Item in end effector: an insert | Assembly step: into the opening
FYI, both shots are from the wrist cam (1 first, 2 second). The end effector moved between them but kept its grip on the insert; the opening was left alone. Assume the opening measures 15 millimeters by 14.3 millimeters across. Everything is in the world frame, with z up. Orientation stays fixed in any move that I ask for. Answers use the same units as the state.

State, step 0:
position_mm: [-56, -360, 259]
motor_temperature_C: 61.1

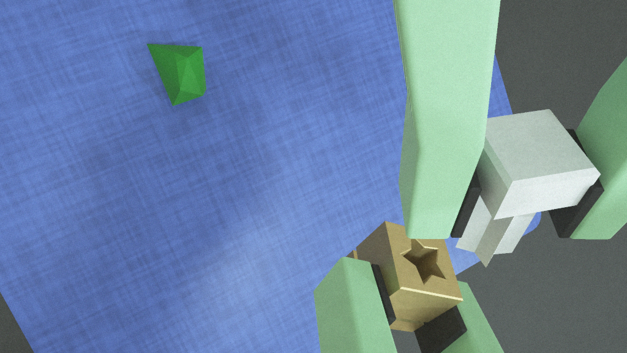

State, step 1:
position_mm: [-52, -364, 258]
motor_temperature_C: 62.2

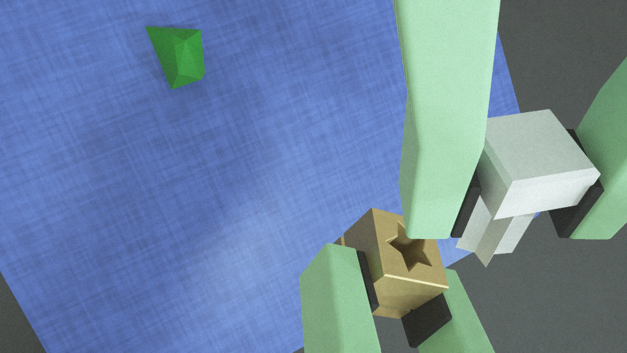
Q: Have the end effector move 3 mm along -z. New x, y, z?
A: [-52, -364, 255]
